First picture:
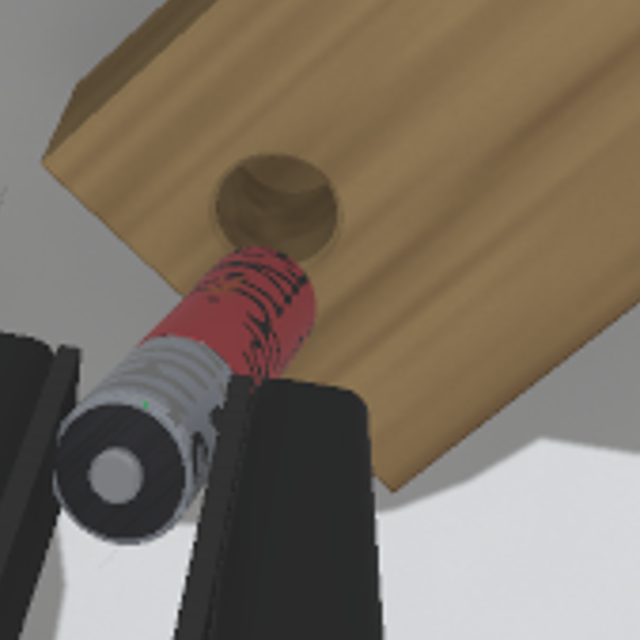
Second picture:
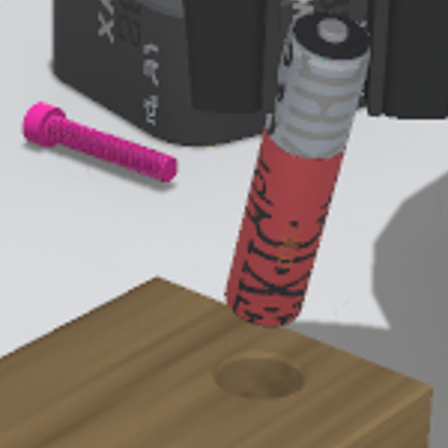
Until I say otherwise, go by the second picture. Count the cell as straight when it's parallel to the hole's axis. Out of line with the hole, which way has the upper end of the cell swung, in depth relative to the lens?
Toward the lens

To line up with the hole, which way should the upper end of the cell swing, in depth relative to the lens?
Away from the lens

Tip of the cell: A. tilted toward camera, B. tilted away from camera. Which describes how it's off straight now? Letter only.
B

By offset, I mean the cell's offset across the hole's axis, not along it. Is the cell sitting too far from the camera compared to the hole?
Yes

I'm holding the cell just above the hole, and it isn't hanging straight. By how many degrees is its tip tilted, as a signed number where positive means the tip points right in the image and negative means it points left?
-8.9°

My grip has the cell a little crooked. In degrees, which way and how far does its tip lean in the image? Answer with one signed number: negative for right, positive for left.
8.9°

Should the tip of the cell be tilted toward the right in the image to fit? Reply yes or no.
yes
